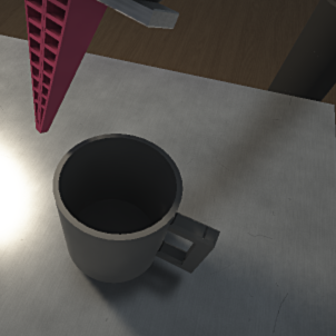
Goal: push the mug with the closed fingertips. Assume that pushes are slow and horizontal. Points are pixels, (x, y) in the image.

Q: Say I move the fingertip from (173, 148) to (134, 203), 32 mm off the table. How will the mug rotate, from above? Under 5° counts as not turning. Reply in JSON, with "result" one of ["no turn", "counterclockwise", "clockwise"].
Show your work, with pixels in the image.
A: In the image, it goes mostly down.
The center of mass is at (121, 221).
The push's line passes through the center of mass.
Pushing down, through the center of mass, slides it with almost no turn.
Answer: {"result": "no turn"}
